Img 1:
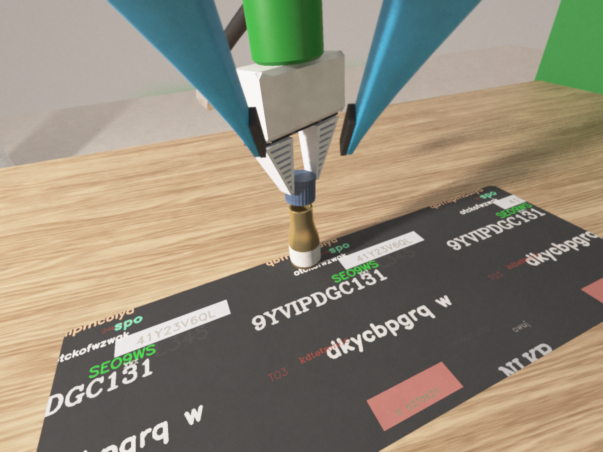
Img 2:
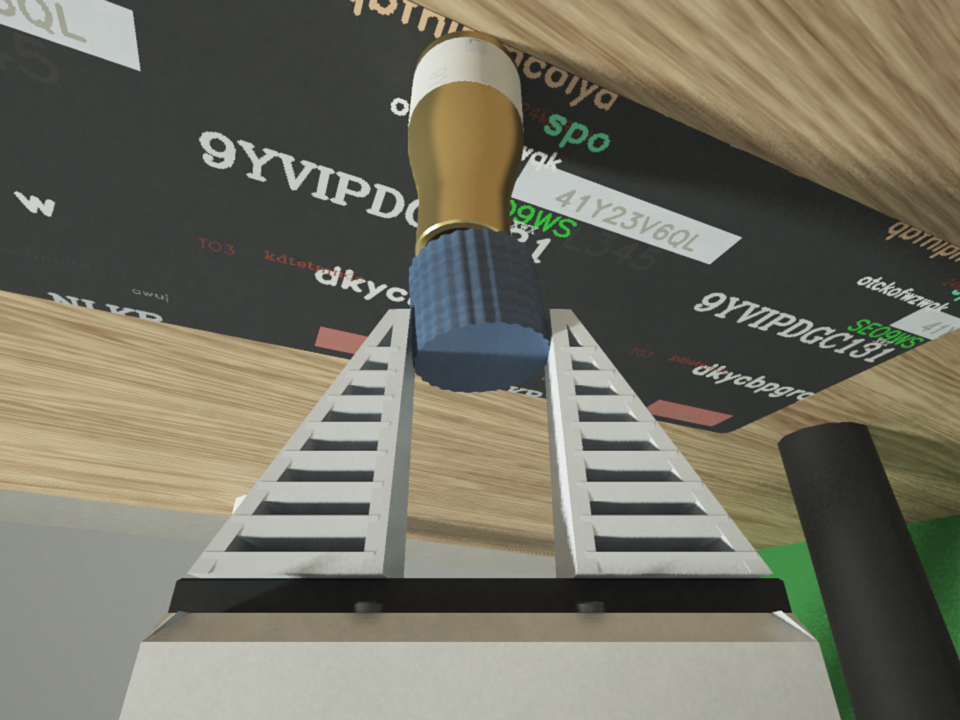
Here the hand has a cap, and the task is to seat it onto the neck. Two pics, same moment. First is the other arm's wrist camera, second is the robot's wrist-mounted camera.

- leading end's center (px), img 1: (300, 198)
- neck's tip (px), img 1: (300, 206)
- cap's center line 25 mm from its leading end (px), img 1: (299, 176)
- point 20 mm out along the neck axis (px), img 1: (298, 189)
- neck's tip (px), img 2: (463, 256)
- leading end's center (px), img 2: (472, 273)
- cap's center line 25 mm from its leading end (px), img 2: (482, 358)
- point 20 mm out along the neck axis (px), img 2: (462, 318)
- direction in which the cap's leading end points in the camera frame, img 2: [-0.10, -0.86, 0.50]
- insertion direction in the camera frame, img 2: [0.00, -0.86, 0.50]
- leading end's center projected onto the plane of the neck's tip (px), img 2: (472, 251)
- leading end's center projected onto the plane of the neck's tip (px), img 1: (300, 204)
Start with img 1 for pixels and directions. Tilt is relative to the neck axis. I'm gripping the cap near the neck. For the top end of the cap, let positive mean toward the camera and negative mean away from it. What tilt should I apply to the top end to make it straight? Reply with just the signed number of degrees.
4
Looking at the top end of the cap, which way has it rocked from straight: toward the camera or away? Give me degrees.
Away from the camera, 4°
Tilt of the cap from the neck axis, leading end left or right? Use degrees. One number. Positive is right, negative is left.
-5
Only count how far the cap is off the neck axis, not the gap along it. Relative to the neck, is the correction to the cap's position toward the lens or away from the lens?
Toward the lens
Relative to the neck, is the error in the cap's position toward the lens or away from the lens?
Away from the lens
